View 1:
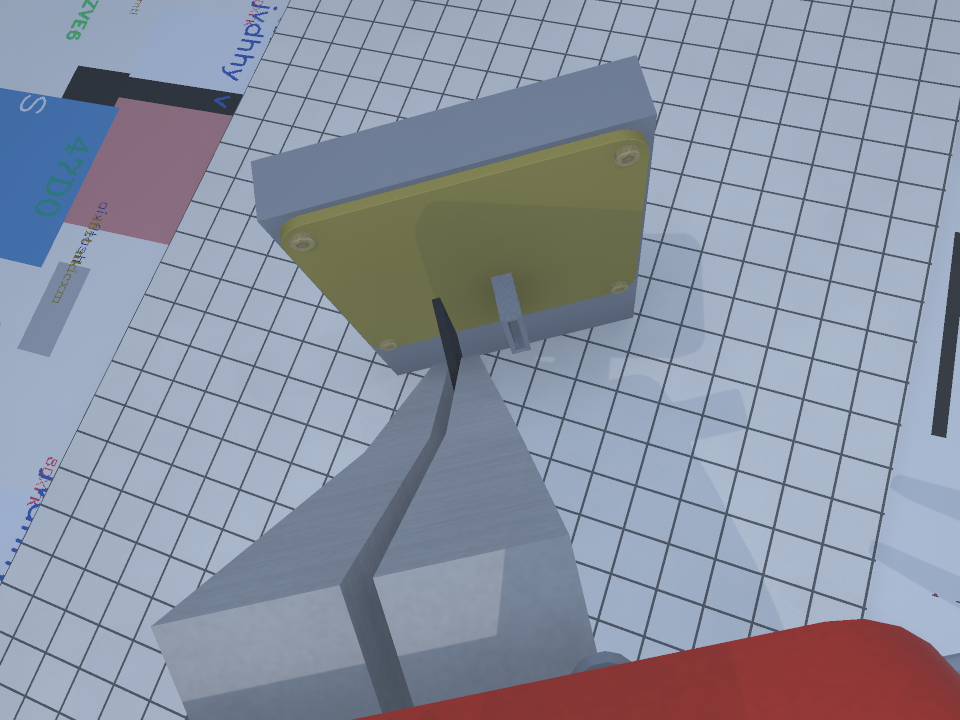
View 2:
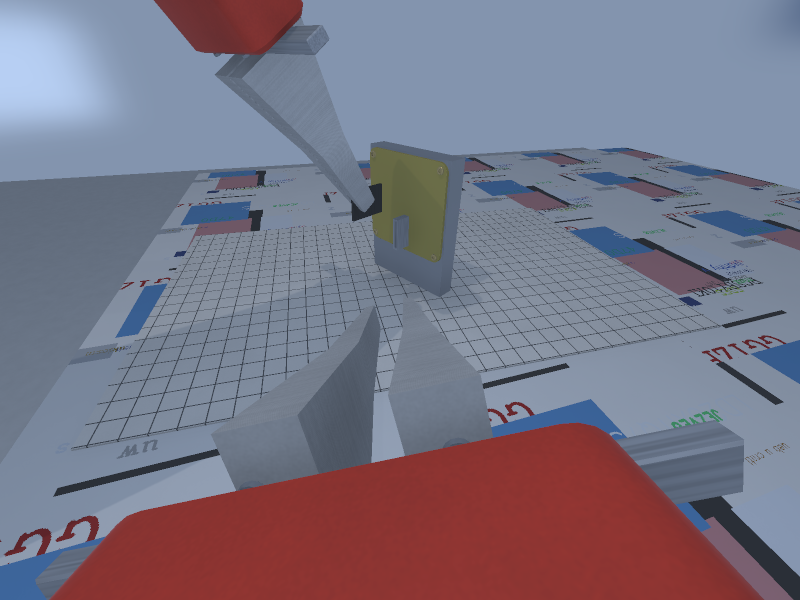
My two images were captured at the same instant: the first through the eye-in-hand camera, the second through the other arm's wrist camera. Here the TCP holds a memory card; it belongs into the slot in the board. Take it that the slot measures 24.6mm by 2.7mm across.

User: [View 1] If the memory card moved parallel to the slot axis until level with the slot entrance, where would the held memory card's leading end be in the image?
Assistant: x=444, y=313
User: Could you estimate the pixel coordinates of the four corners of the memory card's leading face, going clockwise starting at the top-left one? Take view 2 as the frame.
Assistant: x=380, y=183, x=382, y=183, x=382, y=211, x=380, y=211
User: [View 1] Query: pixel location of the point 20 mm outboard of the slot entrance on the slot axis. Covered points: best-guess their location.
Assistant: x=532, y=401
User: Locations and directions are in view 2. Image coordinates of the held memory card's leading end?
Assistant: x=381, y=197
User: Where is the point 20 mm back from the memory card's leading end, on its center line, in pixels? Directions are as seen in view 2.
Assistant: x=363, y=203
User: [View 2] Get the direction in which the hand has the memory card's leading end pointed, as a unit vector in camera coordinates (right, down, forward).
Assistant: [0.68, -0.41, 0.61]
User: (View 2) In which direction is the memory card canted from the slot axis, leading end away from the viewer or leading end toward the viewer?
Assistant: Away
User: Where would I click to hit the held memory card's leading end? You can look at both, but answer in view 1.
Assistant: x=444, y=317
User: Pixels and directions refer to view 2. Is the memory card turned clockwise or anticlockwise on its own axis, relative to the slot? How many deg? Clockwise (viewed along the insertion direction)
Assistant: 1.2° clockwise
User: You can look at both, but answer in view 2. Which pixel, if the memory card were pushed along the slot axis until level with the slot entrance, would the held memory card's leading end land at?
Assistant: x=382, y=197
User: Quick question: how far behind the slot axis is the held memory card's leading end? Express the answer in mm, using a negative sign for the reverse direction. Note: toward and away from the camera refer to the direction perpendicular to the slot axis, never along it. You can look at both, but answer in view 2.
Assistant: +1
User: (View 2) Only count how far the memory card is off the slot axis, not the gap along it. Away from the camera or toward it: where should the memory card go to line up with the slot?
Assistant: Toward it
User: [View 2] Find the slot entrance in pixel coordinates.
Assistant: x=395, y=234
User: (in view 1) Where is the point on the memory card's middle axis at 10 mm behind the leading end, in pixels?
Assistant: x=453, y=352
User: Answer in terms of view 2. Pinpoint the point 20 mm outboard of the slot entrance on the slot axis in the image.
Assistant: x=377, y=241
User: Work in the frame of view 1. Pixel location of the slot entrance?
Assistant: x=516, y=336
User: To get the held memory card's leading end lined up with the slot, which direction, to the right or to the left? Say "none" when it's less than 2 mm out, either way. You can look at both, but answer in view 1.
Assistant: Right
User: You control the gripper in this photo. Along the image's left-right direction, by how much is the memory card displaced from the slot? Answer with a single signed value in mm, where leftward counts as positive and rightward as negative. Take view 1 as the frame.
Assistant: +18 mm
